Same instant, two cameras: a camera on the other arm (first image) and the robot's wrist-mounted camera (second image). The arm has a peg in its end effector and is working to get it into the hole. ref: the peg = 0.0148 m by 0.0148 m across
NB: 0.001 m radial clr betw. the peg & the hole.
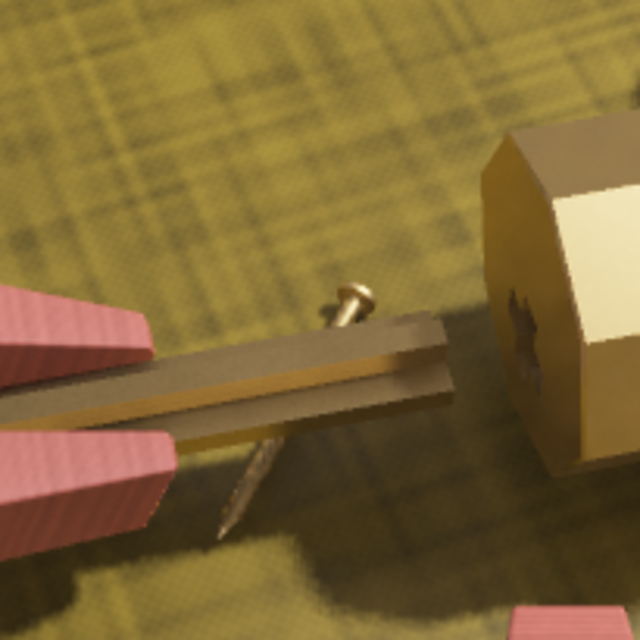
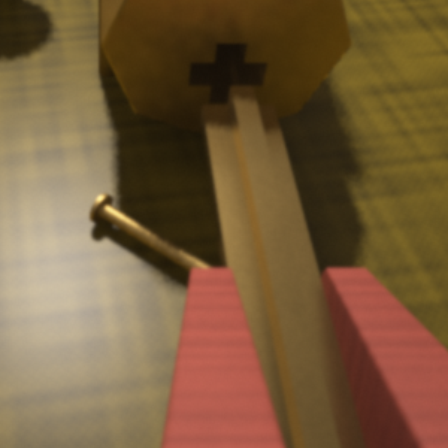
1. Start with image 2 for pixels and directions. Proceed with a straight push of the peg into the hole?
Yes. It's lined up and straight, so guide it straight in.
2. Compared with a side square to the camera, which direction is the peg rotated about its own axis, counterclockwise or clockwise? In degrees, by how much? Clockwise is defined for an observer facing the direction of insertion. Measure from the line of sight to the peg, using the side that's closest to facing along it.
16° clockwise
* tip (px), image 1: [440, 357]
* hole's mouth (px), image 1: [525, 340]
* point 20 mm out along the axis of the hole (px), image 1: [399, 364]
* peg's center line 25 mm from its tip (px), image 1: [282, 386]
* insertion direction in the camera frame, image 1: [0.98, -0.18, 0.12]
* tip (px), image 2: [236, 113]
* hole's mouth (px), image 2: [227, 74]
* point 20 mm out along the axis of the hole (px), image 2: [240, 135]
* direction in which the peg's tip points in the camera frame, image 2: [0.00, -0.69, 0.72]
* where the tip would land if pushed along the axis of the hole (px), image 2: [228, 73]
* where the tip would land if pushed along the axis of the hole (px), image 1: [525, 341]
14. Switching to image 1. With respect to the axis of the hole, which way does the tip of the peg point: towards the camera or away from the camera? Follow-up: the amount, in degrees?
0°
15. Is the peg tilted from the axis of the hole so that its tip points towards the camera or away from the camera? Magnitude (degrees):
0°
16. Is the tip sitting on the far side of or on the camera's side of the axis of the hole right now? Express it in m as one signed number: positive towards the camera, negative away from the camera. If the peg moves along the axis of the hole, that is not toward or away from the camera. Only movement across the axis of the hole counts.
0.000
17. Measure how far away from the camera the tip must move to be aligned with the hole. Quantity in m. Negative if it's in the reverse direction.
0.000
